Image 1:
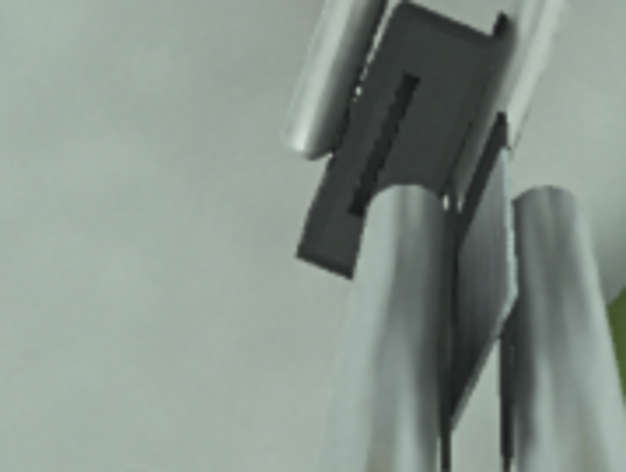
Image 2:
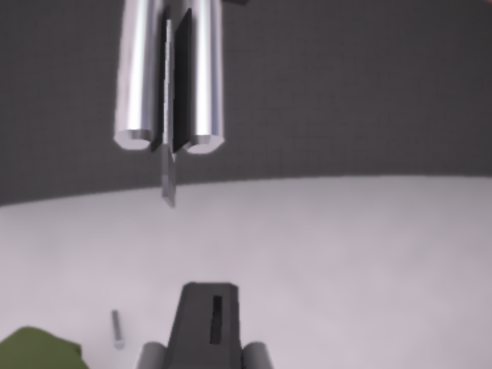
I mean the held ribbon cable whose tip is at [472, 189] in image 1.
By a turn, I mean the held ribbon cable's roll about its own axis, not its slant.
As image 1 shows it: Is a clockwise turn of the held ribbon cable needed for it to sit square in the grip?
no

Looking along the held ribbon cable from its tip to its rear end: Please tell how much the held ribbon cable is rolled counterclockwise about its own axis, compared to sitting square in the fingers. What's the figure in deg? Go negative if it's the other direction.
19.1

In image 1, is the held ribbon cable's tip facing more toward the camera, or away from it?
away

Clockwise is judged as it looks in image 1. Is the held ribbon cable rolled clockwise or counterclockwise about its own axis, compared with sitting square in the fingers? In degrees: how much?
clockwise, 19.1°

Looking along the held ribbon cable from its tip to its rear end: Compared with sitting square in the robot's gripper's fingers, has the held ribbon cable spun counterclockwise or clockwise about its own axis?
counterclockwise
